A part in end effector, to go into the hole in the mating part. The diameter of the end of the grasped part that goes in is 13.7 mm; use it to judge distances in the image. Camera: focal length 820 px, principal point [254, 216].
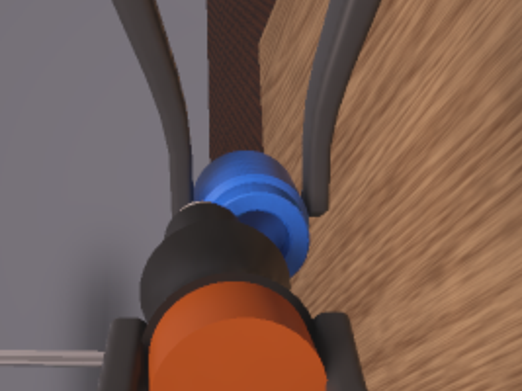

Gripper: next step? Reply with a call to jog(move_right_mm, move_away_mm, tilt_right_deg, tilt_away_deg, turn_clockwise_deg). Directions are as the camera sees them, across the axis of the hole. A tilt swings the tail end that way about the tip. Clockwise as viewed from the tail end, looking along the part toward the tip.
jog(11.2, 10.4, -2, 2, 0)
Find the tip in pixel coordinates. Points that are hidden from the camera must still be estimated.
[202, 230]
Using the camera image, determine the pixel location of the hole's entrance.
[257, 243]
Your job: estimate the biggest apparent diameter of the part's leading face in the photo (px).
61
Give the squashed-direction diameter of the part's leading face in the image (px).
57
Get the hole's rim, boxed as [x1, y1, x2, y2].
[223, 212, 290, 274]
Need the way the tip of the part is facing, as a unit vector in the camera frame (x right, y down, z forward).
[-0.13, -0.30, 0.94]
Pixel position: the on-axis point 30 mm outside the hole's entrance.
[274, 301]
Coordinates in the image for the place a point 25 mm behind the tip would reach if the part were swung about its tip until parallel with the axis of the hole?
[209, 279]
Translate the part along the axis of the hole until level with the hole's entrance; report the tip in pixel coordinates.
[200, 213]
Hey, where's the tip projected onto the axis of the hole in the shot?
[262, 262]
